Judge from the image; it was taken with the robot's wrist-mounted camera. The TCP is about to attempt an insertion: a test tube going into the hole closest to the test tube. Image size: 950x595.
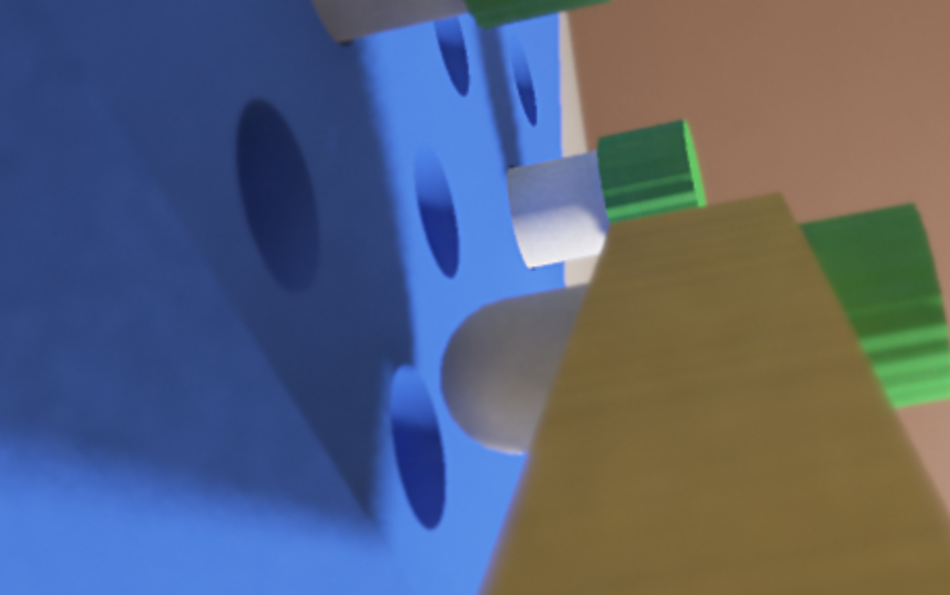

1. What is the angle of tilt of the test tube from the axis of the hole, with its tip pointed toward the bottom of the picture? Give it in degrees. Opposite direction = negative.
-1
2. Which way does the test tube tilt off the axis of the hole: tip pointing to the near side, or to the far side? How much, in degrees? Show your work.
If it were straight, the test tube would be seen about 74° from end-on
It's seen about 76° from end-on
Its tail end leans 76 - 74 = 2° to the far side, so its tip points to the near side
Answer: Near side, 2°
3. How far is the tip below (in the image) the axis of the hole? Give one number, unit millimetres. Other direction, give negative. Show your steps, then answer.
Tip at (443, 388), hole at (419, 446)
Gap along the axis ≈ 2.9 mm
Pushed straight in, it lands at (408, 395)
Its miss has a component of 52.6 px toward the top of the picture
Scale that way ≈ 12.78 px/mm
Offset = 52.6 / 12.78 = 4.1 mm
Answer: -4.1
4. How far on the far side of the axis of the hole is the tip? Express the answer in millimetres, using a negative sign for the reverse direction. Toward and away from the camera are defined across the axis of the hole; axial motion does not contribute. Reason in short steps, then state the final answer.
Tip at (443, 388), hole at (419, 446)
Gap along the axis ≈ 2.9 mm
Pushed straight in, it lands at (408, 395)
Its miss has a component of 2.1 px to the near side
Scale that way ≈ 3.8 px/mm
Offset = 2.1 / 3.8 = 0.6 mm
Answer: -0.6
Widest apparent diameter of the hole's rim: 168 px
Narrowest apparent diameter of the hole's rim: 50 px
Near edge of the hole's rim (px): (394, 453)
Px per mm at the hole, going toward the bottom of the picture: 12.8
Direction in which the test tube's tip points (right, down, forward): [-0.98, 0.18, 0.05]
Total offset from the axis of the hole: 4.2 mm
